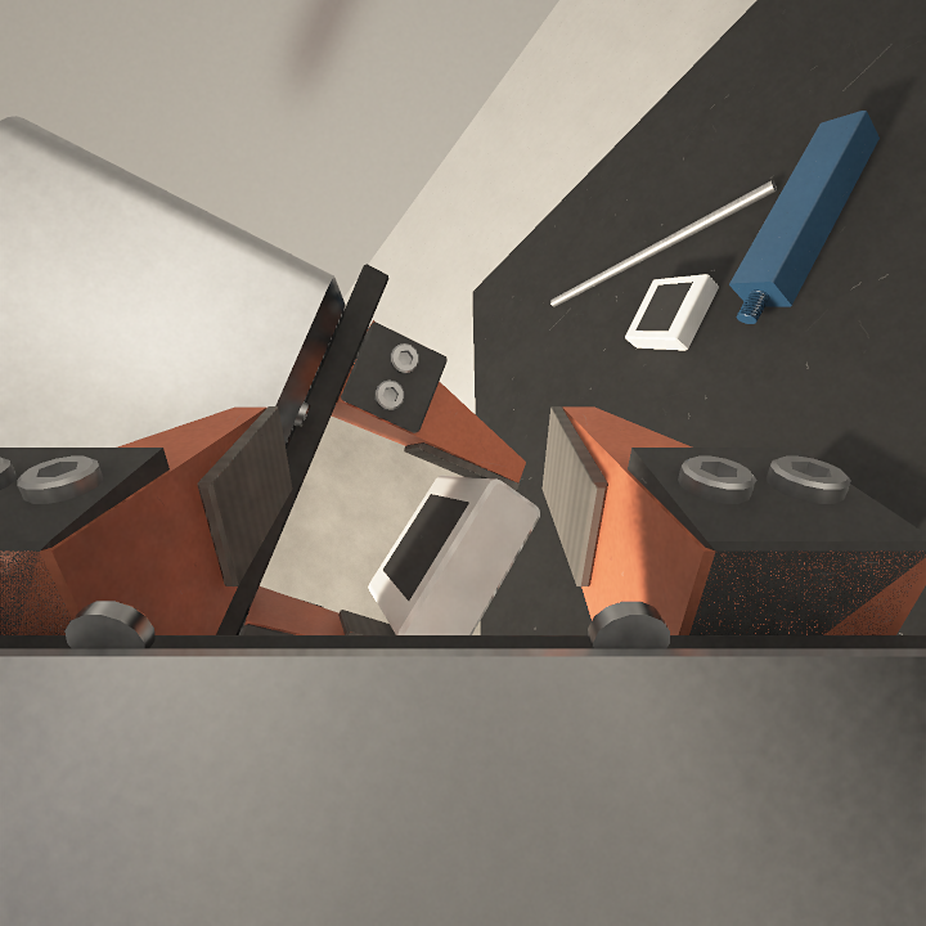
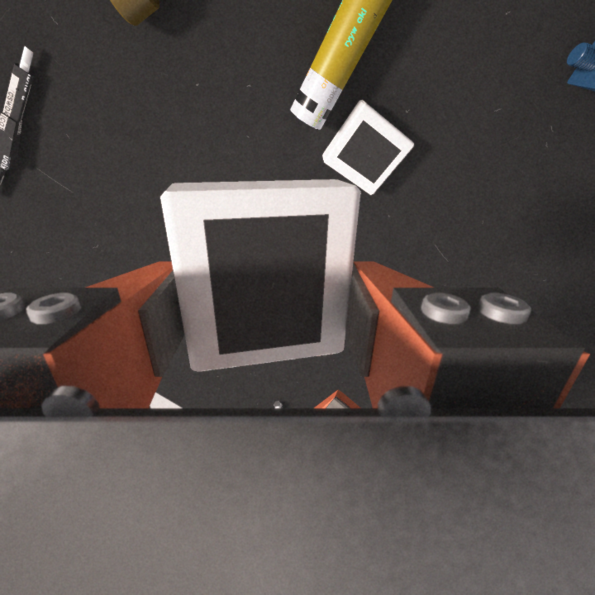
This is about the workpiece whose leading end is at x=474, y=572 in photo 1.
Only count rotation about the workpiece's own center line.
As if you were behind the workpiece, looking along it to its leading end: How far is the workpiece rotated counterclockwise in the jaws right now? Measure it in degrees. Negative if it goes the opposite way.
12

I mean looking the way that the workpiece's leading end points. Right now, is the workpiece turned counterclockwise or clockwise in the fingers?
counterclockwise

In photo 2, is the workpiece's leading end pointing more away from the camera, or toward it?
away

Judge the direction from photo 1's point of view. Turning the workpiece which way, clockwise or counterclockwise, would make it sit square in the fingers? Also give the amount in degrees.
counterclockwise, 12°

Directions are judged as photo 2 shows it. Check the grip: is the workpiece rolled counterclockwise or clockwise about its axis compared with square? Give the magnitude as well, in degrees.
counterclockwise, 12°
